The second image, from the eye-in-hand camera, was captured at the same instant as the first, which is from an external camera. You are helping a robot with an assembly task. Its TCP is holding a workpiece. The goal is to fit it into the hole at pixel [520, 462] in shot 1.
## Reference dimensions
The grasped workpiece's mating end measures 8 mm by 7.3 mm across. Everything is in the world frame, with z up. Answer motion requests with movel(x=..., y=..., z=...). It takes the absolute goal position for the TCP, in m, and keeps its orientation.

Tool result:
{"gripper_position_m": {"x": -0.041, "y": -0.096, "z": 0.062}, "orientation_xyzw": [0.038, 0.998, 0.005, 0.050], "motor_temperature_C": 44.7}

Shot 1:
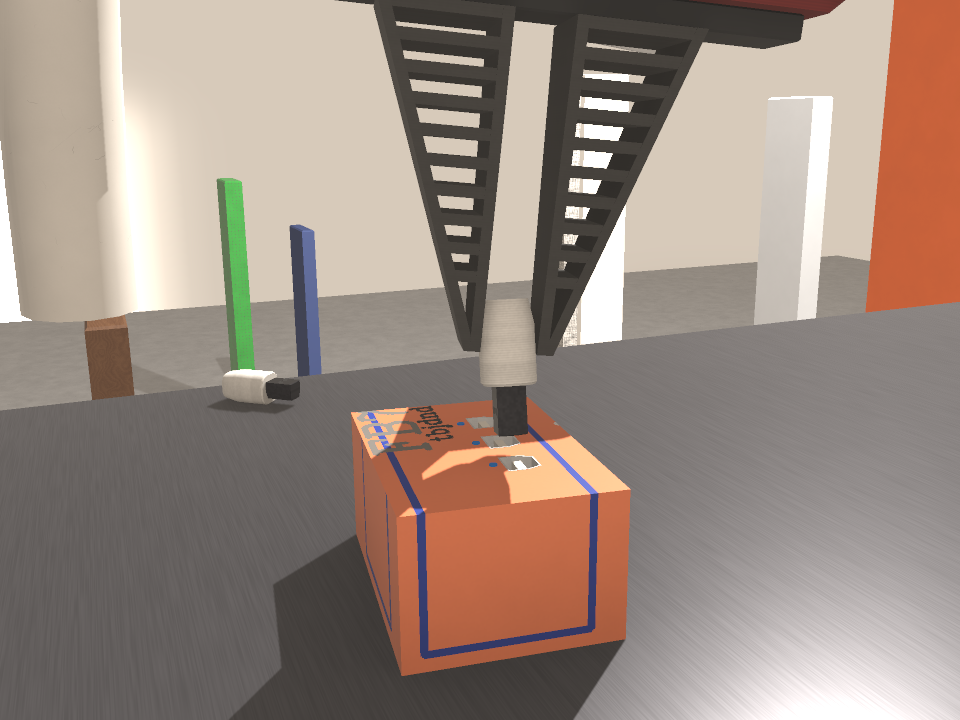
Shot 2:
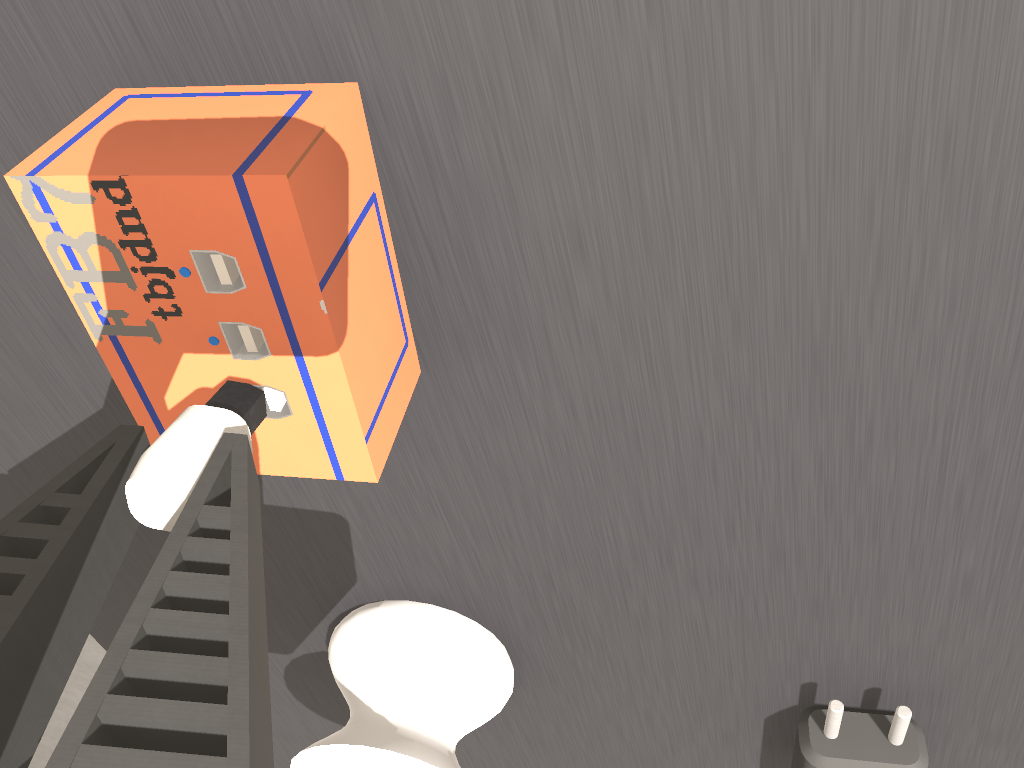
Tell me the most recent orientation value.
[0.038, 0.998, 0.005, 0.050]
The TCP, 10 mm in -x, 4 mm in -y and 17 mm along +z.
movel(x=-0.051, y=-0.100, z=0.079)
